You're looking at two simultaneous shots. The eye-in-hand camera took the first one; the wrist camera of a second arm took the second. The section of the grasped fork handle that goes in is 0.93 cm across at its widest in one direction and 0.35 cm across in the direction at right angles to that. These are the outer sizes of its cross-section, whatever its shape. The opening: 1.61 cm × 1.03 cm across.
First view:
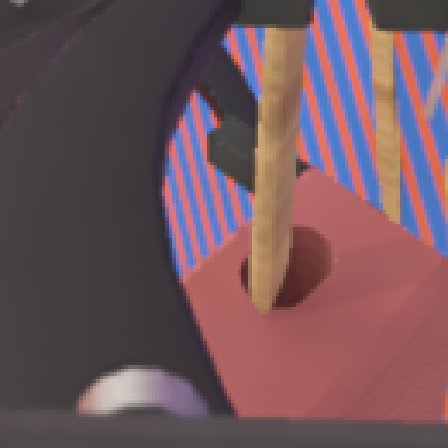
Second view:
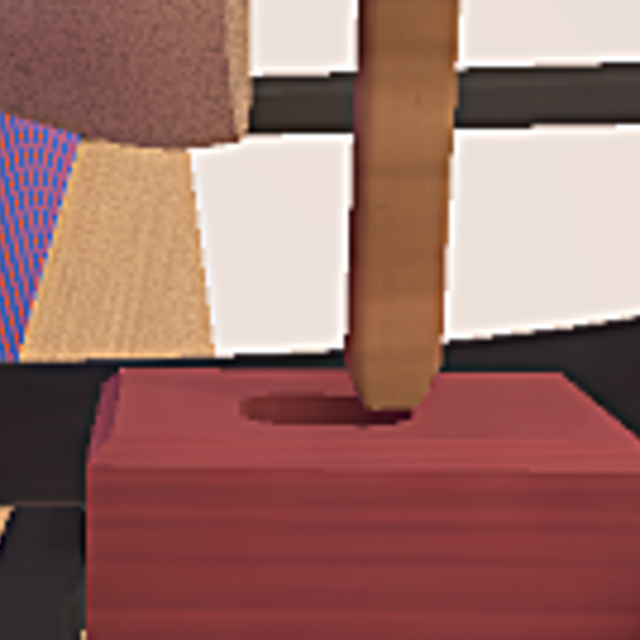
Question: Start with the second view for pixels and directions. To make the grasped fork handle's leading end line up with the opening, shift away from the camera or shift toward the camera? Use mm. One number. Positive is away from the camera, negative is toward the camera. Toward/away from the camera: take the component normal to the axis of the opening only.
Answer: -2.2
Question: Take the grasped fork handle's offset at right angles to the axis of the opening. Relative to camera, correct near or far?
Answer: Near
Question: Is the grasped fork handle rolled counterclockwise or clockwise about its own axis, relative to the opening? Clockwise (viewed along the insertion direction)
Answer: Counterclockwise
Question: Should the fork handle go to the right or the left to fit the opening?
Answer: It should go to the left.
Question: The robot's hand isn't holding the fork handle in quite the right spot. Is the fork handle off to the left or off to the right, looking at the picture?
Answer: It's off to the right.
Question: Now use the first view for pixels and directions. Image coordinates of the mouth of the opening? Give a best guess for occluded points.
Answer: (288, 264)
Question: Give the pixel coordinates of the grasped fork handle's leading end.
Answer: (267, 296)
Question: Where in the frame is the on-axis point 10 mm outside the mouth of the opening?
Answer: (292, 208)
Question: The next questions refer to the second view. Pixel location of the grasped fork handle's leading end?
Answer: (391, 405)
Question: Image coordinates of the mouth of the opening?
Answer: (323, 409)
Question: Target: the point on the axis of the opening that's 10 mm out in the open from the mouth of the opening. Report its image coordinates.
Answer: (326, 299)
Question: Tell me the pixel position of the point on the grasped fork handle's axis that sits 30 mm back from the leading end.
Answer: (406, 67)
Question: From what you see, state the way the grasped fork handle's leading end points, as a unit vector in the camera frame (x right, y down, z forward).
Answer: [-0.01, 0.98, 0.19]
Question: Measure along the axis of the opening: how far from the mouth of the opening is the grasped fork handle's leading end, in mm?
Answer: 0.2 mm
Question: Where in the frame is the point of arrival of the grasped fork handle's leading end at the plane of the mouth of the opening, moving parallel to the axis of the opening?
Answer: (391, 406)
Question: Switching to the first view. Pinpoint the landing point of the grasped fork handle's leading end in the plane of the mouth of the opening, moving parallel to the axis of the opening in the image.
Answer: (267, 296)
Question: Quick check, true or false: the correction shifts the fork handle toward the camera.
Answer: False
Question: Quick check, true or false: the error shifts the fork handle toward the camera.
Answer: True
